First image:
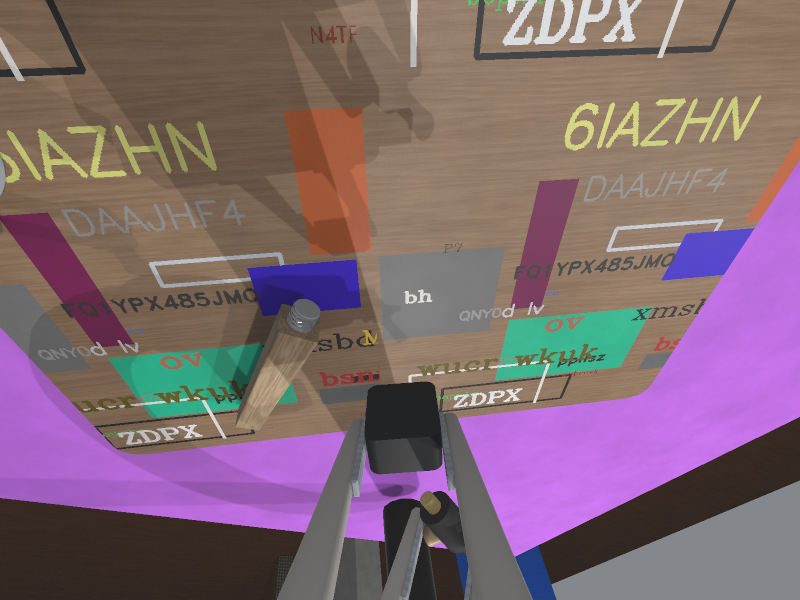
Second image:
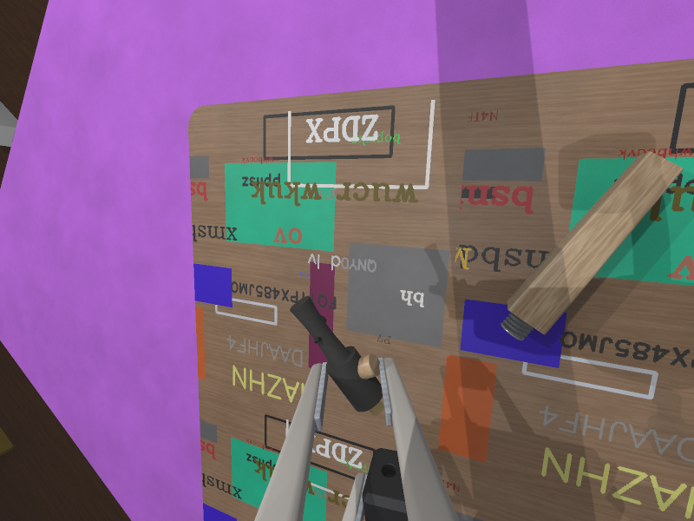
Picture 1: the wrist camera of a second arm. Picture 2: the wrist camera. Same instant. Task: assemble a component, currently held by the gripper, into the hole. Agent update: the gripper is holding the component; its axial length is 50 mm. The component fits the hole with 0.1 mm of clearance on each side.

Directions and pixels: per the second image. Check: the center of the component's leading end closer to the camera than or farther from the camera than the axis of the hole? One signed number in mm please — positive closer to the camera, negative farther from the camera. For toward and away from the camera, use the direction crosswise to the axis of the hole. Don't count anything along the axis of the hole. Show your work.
The second image: tip at (377, 409), hole at (388, 470)
The first image: tip at (426, 497), hole at (413, 443)
Let g be the gap along the axis, d the offset away from the second image's camera, and s the offset to the right in the second image
s ≈ -2.1 mm
In the second image it looks 19.4 mm out along the axis: 0.6 g + 0.8 d + 0.01 s = 19.4
In the first image it looks 18.8 mm out along the axis: 0.69 g - 0.69 d - 0.22 s = 18.8
Solving: g = 29.1 mm, d = 2.5 mm
Final answer: -2.5

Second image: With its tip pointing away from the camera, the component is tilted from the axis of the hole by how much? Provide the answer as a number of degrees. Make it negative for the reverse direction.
-7

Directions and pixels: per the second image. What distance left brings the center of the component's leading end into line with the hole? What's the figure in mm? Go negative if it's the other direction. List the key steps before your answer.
Tip at (377, 409), hole at (388, 470)
Gap along the axis ≈ 29.0 mm
Pushed straight in, it lands at (383, 465)
Its miss has a component of 5.2 px left
Scale that way ≈ 2.52 px/mm
Offset = 5.2 / 2.52 = 2.1 mm
Final answer: -2.1

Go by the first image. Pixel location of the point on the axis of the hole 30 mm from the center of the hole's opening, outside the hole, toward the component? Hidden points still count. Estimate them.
(419, 504)

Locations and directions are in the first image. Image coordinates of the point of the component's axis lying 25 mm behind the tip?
(459, 535)

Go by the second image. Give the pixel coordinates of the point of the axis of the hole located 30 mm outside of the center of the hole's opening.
(383, 412)

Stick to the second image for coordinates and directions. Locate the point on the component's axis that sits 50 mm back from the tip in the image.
(299, 303)

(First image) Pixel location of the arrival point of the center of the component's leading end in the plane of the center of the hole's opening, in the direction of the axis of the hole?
(421, 439)

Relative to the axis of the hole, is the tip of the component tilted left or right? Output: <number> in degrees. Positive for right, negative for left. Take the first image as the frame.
-28
